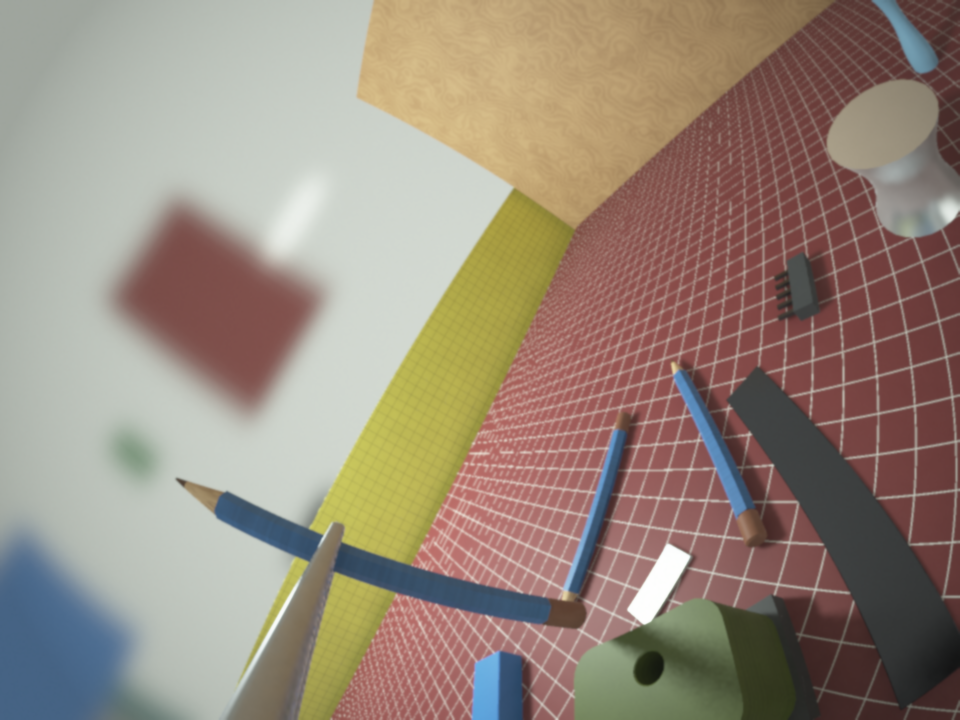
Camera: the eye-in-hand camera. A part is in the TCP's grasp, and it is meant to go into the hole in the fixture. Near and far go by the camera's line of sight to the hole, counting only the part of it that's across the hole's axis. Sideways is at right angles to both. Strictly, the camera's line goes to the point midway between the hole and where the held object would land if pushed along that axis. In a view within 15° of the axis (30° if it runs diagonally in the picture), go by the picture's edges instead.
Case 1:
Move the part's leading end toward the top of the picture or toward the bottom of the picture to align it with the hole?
Down
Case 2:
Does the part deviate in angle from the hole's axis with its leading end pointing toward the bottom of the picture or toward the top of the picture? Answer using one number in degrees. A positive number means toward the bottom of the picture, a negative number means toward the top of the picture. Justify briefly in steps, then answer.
Leading end at (580, 616)
50 mm back along its center line: (446, 591)
If it were straight, that would be at (459, 575)
The difference has a component of 18.4 px toward the bottom of the picture
At about 3.03 px/mm, that's 18.4 / 3.03 = 6.1 mm
Its rear end leans asin(6.1 / 50) = 7° that way, so its leading end points toward the top of the picture
So: -7
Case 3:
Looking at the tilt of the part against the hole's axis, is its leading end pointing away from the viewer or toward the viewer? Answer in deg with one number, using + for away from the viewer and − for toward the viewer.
-10
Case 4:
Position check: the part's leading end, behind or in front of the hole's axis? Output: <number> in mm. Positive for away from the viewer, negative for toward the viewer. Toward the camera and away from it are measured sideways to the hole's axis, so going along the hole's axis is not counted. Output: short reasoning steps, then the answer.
Leading end at (580, 616), hole at (648, 668)
Gap along the axis ≈ 7.3 mm
Pushed straight in, it lands at (594, 619)
Its miss has a component of 65.5 px away from the viewer
Scale that way ≈ 2.09 px/mm
Offset = 65.5 / 2.09 = 31.3 mm
So: 31.3
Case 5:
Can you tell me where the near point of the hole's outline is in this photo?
(662, 670)
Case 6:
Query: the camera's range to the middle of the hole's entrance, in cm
13.4 cm
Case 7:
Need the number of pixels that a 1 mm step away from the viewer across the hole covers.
2.4
